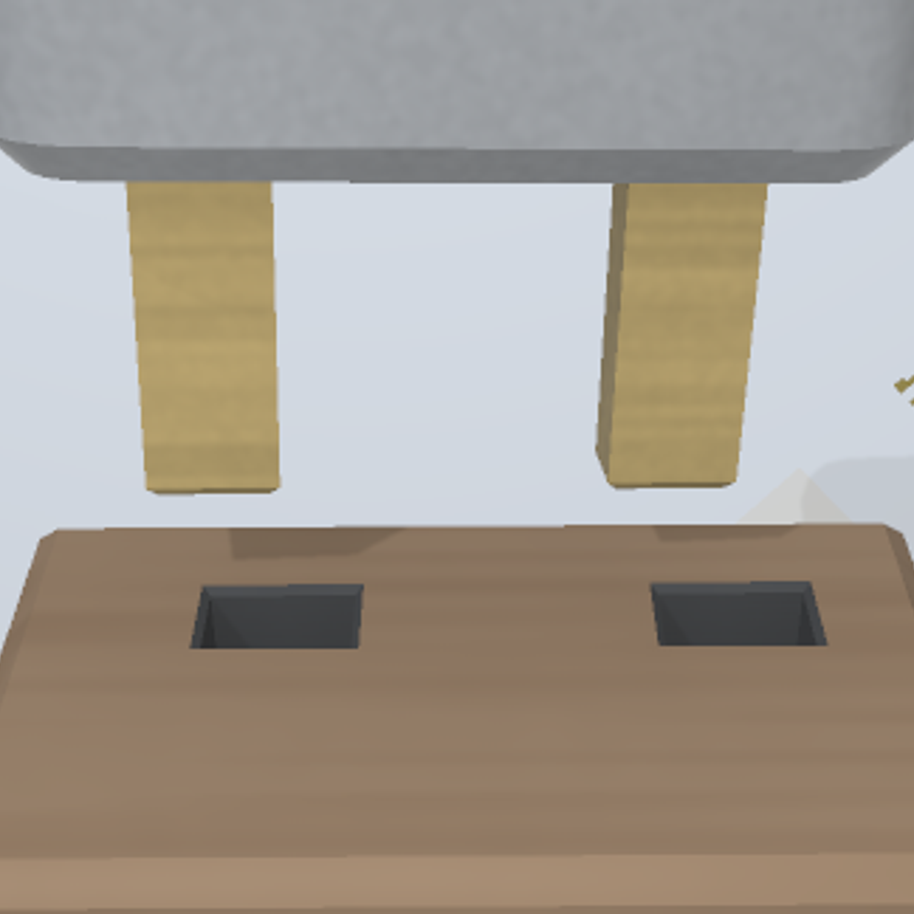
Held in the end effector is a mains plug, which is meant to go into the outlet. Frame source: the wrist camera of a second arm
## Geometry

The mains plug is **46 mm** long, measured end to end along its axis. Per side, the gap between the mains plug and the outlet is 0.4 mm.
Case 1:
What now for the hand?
Tilt the mains plug's rear end 6 deg nearer to the camera, pivoting on its leading end. Roll it 5 deg clockwise, as seen from its rear end. Move the mains plug 3.2 mm to the right and 5.2 mm nearer to the camera. Then slide it straight in.

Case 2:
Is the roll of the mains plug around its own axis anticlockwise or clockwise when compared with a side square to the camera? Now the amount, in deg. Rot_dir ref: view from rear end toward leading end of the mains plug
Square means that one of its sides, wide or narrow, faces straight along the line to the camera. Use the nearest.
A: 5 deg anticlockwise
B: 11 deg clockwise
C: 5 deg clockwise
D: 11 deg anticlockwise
A

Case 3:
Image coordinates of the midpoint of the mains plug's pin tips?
[441, 478]

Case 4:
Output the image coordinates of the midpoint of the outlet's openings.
[507, 614]

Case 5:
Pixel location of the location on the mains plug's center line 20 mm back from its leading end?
[450, 49]

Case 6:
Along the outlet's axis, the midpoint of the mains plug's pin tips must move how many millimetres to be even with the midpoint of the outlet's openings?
4.5 mm

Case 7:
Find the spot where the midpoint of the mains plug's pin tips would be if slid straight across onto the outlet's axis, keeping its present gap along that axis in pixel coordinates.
[508, 532]

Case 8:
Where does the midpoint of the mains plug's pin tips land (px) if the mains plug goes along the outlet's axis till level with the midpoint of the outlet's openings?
[443, 558]

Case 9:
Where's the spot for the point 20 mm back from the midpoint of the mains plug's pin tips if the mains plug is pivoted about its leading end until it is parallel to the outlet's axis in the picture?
[434, 62]
